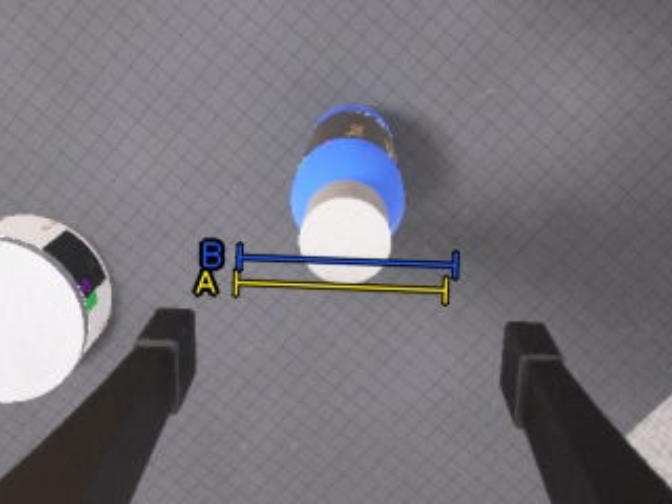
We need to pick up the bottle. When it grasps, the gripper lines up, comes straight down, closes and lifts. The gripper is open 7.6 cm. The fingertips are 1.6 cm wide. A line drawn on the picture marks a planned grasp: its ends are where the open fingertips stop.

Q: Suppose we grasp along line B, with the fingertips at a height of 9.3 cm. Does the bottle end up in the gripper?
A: No
